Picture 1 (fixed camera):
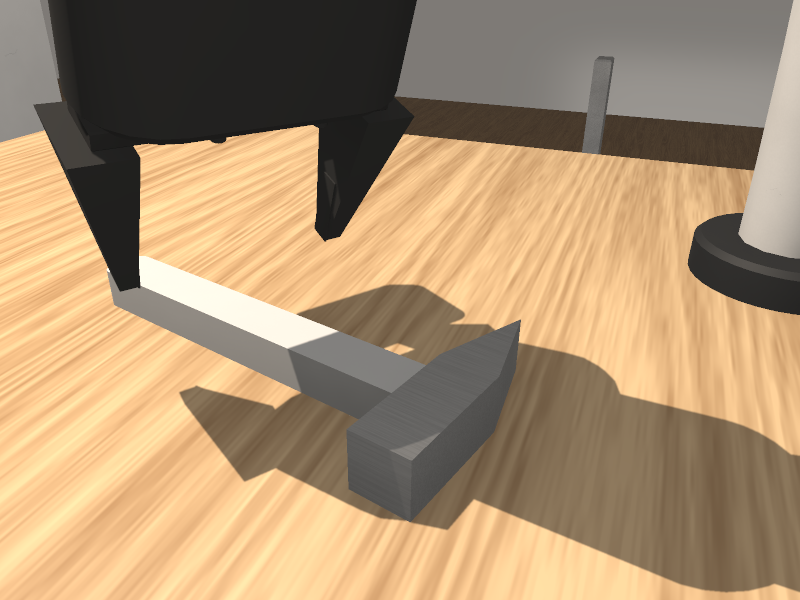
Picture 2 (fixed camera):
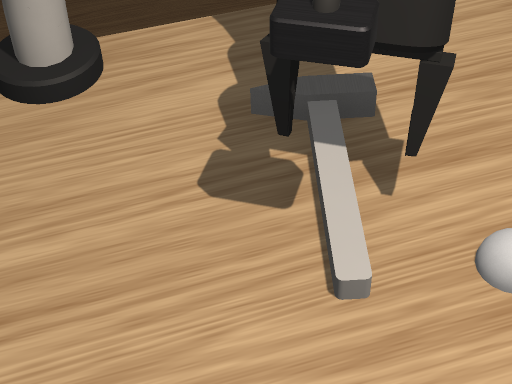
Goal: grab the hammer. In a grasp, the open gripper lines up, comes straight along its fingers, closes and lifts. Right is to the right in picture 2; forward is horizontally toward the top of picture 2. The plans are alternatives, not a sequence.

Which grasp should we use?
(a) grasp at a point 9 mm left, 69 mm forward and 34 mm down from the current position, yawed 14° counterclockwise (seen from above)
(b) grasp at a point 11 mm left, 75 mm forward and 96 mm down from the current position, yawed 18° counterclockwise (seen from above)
(a)

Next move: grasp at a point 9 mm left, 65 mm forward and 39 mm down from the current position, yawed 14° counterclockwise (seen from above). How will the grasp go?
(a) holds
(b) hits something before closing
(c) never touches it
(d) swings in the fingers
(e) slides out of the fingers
a

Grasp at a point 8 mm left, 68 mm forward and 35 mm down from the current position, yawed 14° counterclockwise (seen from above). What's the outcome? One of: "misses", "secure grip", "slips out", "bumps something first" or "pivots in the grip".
secure grip

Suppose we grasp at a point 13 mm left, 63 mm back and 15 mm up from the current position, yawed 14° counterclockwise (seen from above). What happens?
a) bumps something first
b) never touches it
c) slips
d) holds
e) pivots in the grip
b

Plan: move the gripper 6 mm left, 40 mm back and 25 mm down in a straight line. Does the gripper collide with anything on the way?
No.

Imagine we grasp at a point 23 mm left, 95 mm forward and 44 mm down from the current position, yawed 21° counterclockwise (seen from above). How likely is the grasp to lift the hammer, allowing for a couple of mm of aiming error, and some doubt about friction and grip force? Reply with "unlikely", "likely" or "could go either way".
unlikely

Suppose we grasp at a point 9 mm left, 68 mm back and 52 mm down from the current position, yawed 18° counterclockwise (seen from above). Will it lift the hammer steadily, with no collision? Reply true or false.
false

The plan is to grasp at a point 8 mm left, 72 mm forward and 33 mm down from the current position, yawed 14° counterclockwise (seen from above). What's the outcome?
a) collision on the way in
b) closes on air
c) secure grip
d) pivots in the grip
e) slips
c

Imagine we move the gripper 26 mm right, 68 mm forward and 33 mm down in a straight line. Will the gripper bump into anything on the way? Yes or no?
Yes

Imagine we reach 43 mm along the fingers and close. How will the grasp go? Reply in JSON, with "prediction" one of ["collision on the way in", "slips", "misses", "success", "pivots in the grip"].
{"prediction": "pivots in the grip"}

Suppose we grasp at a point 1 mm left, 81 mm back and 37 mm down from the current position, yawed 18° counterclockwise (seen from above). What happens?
It swings in the fingers, since they grip too far from its center of mass.

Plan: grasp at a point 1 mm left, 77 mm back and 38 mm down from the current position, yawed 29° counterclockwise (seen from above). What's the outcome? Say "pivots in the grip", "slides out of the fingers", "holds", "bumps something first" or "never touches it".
pivots in the grip
